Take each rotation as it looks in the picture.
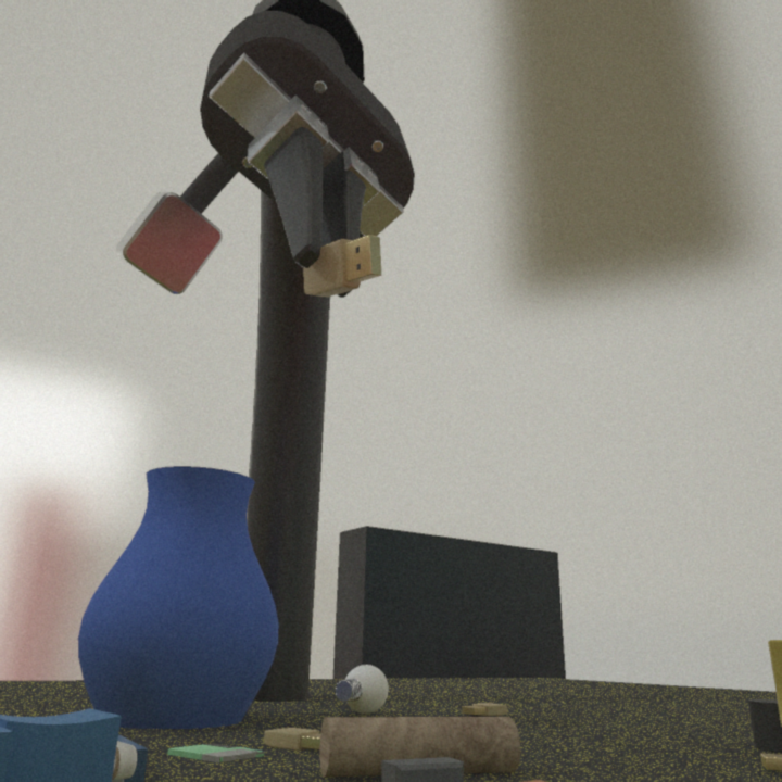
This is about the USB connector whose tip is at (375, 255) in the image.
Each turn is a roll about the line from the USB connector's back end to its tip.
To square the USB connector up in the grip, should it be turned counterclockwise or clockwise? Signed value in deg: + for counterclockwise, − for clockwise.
-30
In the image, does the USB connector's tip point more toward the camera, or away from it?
toward
